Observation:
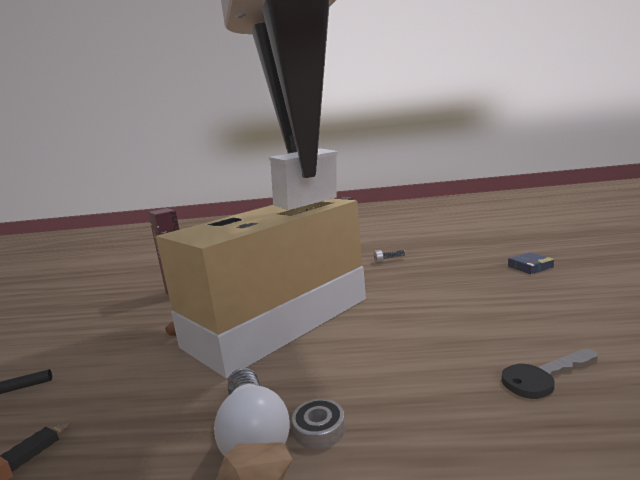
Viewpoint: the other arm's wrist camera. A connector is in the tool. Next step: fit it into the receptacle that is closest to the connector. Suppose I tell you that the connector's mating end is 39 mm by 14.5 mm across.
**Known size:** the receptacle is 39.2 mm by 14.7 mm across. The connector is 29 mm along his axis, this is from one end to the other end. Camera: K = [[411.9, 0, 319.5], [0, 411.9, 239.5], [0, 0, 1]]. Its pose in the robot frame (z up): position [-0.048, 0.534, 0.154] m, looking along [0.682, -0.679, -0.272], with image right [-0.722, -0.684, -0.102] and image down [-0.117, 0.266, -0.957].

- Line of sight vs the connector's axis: 74°
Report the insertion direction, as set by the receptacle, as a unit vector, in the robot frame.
[0.00, 0.00, -1.00]
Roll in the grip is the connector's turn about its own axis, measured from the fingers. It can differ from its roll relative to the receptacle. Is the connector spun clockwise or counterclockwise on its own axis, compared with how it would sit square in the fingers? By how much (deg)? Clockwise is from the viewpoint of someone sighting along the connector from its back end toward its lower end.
26° counterclockwise
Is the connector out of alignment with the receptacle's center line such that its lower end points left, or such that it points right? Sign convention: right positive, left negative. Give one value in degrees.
-4
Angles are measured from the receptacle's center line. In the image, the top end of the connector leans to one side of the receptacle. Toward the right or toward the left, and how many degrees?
Toward the right, 4°
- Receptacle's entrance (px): [306, 208]
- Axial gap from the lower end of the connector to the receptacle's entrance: 5.8 mm
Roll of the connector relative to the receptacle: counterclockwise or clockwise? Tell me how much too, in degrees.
4° clockwise
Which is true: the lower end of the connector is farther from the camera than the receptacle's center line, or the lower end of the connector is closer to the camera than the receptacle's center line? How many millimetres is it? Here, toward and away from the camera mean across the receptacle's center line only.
Hard to tell from this view: somewhere between 18.0 mm closer and 4.0 mm closer. A closer look or another angle would help.
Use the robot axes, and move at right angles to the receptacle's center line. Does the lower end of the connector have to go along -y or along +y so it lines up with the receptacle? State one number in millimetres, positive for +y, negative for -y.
-5.3
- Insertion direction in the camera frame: [0.10, 0.96, 0.27]
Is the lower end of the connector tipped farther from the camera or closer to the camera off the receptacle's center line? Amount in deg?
6° farther
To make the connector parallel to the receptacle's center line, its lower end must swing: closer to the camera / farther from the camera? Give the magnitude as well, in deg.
6° closer
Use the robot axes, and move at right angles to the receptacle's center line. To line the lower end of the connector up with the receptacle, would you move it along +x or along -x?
+x
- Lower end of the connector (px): [305, 201]
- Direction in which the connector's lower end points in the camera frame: [0.02, 0.93, 0.36]
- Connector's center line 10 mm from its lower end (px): [305, 185]
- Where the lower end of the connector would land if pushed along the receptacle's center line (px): [306, 210]
